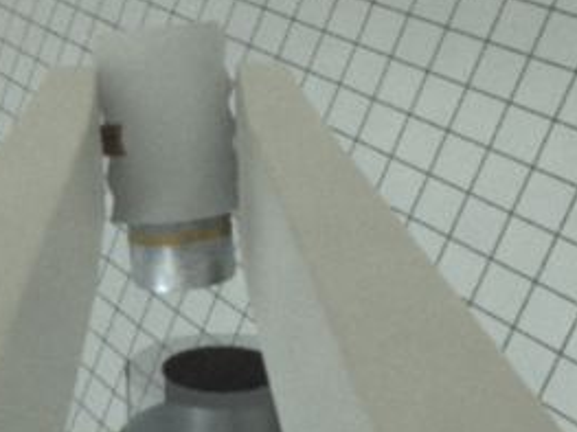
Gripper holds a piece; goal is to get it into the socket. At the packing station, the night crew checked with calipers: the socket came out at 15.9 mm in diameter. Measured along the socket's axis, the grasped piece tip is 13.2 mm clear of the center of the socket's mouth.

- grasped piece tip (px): (185, 279)
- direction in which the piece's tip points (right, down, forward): [0.11, 0.99, 0.09]

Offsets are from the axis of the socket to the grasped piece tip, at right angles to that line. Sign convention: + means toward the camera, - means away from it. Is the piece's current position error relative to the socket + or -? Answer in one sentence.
The error is +.

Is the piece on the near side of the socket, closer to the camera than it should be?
Yes

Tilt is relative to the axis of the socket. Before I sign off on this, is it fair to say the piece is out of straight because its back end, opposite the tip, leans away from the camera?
Yes

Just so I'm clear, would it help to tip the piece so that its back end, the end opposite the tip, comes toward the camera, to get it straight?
Yes

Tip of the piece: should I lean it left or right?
Left.

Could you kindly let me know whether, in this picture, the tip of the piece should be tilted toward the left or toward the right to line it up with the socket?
The tip should be tilted toward the left.
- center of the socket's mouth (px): (221, 367)
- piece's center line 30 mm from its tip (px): (159, 55)
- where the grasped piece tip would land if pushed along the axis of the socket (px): (186, 371)
